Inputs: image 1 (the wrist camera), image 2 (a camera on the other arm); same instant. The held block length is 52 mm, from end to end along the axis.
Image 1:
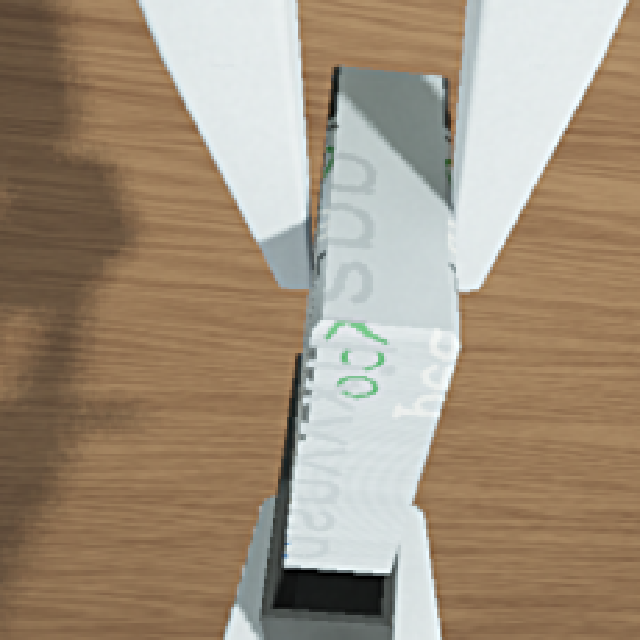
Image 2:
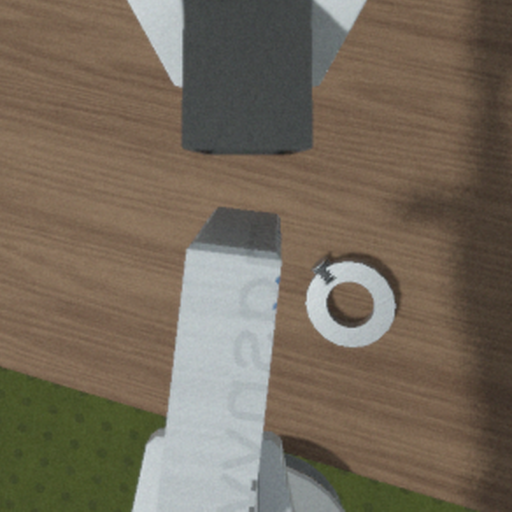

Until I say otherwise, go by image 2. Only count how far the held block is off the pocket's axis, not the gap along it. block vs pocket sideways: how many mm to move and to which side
0.8 mm, right
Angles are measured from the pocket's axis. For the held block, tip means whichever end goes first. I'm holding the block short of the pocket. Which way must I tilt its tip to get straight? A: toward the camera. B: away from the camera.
B
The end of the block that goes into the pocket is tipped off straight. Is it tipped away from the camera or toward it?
toward
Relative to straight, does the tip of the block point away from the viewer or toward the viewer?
toward
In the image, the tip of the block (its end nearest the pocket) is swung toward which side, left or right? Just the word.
right
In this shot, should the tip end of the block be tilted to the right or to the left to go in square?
It should be tilted to the left.
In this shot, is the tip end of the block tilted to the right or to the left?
It's tilted to the right.
